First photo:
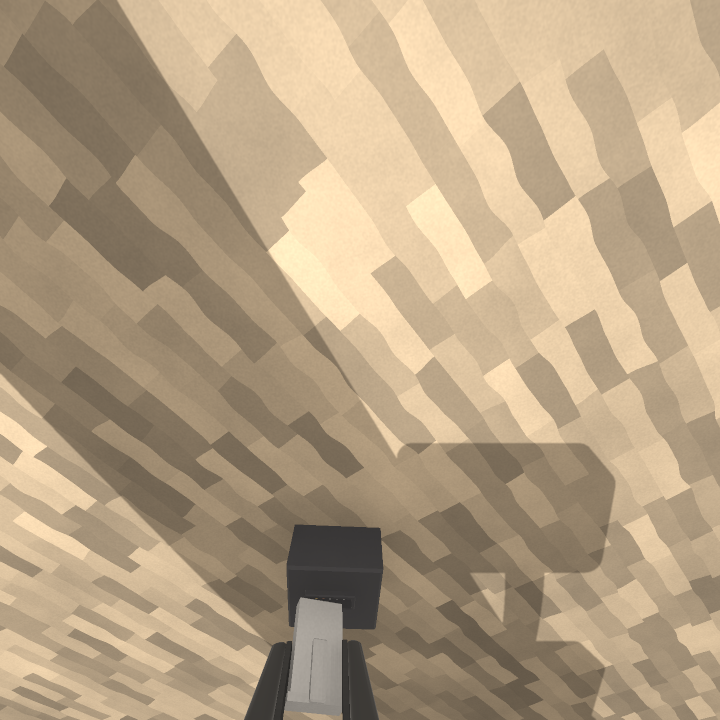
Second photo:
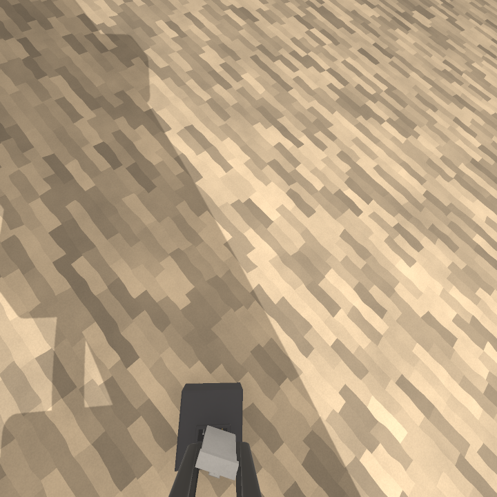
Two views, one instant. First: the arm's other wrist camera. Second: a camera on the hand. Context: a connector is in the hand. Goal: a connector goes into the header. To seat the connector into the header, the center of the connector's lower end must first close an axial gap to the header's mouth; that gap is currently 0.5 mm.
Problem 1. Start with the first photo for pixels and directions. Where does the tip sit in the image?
[319, 604]
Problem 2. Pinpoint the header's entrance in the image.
[329, 603]
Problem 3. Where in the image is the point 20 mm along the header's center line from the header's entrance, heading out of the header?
[324, 673]
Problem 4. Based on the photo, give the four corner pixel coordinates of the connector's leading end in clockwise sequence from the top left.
[300, 596], [342, 603], [337, 611], [296, 605]
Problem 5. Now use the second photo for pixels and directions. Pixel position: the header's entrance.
[212, 434]
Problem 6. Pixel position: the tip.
[219, 435]
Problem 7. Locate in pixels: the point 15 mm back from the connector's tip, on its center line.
[218, 449]
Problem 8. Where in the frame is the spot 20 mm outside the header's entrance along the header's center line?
[211, 455]
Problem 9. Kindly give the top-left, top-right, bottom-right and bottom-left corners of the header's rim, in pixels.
[197, 429], [228, 428], [227, 440], [197, 441]
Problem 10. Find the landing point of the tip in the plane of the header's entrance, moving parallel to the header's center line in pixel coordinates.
[219, 434]
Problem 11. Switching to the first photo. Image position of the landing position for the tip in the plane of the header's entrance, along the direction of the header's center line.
[319, 602]
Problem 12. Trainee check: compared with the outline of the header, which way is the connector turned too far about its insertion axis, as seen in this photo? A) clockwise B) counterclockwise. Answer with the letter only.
A
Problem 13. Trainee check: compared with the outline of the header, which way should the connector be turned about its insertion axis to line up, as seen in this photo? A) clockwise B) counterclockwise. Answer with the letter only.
B
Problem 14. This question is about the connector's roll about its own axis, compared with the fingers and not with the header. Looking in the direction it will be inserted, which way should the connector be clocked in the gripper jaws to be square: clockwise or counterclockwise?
Counterclockwise
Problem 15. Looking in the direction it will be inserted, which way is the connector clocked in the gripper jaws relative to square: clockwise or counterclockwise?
Clockwise
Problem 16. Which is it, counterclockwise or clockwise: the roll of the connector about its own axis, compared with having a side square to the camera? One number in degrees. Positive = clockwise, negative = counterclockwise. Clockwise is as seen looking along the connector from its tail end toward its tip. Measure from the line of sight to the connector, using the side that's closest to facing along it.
+14.9
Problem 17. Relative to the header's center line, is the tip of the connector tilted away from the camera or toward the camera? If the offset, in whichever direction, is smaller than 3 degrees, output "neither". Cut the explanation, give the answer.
neither
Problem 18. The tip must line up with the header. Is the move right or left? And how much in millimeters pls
4 mm right
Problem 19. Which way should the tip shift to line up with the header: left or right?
right
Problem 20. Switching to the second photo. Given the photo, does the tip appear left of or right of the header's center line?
right
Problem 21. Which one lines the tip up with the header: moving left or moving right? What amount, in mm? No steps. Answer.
4 mm left
